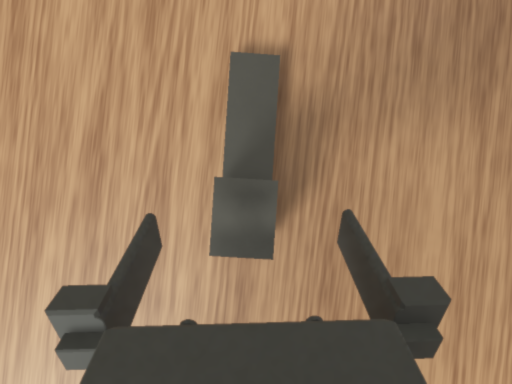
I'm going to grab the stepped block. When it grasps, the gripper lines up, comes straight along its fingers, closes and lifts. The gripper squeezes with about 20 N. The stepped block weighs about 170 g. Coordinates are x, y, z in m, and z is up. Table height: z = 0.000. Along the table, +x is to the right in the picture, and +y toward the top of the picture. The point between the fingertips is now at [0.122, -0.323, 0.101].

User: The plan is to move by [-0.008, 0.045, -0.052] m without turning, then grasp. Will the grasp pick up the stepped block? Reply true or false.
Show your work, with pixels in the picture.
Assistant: Open fingertips: [173, 153] and [302, 151]
Their height above the table: 0.049 m
Way in: clear.
The fingers overlap it by 0.024 m from their tips.
They meet a corner or a slope.
That's too steep for friction to hold.
Answer: false
